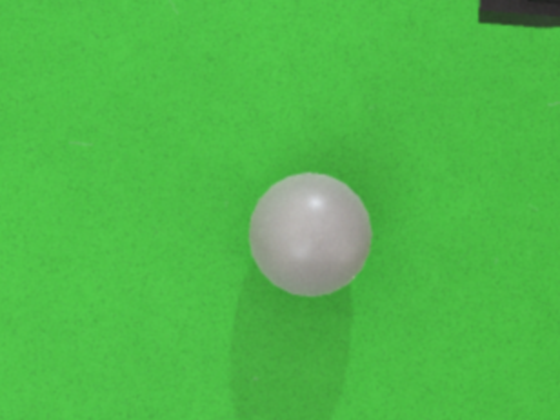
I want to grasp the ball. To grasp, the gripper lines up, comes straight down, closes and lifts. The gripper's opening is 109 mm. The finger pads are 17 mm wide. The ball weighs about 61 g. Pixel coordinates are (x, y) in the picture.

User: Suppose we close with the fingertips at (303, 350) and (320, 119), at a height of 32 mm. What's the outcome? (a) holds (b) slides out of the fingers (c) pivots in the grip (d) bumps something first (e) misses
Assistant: a
